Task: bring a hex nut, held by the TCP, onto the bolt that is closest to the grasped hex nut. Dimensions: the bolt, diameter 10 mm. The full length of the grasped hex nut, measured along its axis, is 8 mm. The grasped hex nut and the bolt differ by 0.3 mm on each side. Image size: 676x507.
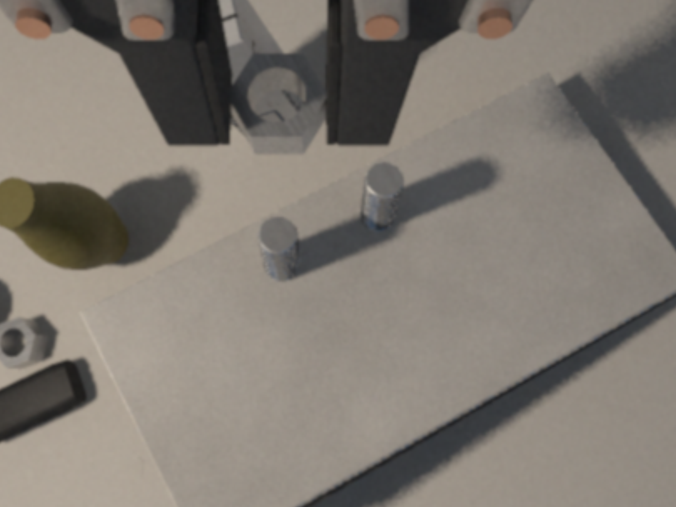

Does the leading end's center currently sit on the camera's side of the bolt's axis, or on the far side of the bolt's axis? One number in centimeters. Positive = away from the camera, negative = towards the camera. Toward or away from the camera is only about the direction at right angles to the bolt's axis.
0.72

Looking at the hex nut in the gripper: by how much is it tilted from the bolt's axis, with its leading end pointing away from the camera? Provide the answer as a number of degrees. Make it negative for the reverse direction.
5

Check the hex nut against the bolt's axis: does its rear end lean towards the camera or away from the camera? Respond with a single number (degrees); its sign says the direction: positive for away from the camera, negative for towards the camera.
-5

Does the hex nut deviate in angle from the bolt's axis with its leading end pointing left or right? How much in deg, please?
Right, 2 degrees

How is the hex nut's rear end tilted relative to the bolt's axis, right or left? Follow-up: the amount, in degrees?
Left, 2 degrees

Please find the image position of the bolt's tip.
[277, 234]

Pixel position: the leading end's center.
[280, 115]

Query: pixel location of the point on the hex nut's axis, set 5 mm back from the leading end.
[278, 103]

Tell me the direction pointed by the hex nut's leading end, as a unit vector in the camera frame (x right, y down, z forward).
[0.03, 0.16, 0.99]

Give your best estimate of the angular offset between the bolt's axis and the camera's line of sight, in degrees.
22 degrees

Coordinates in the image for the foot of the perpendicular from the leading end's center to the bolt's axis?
[266, 150]

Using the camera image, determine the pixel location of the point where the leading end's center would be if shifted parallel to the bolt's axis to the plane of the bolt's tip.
[288, 205]
